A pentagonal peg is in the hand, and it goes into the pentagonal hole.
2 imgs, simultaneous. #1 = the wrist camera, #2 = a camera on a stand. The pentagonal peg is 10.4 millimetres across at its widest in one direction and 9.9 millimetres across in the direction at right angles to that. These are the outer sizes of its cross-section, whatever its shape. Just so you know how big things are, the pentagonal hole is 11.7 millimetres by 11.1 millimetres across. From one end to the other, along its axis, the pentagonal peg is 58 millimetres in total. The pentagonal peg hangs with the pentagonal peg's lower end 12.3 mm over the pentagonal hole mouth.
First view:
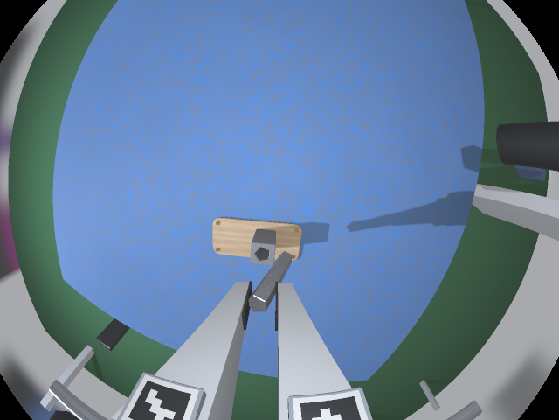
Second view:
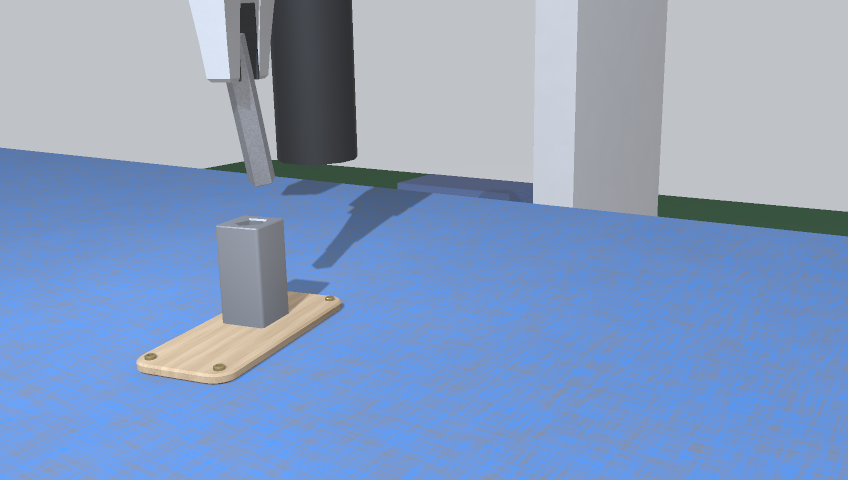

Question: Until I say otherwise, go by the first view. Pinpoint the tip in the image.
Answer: (286,257)

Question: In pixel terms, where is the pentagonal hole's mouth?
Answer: (262,254)

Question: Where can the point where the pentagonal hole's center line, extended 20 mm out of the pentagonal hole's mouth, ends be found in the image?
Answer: (260,266)

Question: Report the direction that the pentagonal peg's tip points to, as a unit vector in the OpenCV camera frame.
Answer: [0.28, -0.20, 0.94]

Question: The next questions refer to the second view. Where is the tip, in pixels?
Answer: (262,181)

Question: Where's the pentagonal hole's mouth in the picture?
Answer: (249,221)

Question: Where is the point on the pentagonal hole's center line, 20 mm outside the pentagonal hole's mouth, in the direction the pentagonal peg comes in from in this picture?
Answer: (246,169)

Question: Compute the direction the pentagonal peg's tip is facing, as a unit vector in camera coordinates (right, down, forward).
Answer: [0.11, 0.87, 0.47]

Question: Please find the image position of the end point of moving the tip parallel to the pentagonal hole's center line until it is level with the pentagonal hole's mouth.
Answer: (264,211)

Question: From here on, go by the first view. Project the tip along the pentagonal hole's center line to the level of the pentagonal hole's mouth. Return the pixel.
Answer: (285,251)

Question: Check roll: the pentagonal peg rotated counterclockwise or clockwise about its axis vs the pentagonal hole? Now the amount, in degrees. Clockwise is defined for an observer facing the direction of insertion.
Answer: 1 degree counterclockwise

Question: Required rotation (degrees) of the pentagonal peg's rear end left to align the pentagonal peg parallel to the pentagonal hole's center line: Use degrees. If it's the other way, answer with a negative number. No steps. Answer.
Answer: -16

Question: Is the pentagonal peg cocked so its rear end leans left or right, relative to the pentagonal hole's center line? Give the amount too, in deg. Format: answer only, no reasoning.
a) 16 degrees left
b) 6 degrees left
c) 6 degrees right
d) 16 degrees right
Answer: a

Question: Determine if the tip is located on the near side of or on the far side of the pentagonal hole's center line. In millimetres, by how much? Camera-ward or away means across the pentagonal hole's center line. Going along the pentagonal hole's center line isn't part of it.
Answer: 4 mm to the near side

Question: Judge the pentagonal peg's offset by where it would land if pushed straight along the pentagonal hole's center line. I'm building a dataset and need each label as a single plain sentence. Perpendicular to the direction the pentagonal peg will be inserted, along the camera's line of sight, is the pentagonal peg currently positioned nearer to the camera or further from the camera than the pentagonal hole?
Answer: It is positioned nearer to the camera.

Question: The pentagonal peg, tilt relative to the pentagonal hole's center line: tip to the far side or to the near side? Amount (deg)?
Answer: 0 degrees
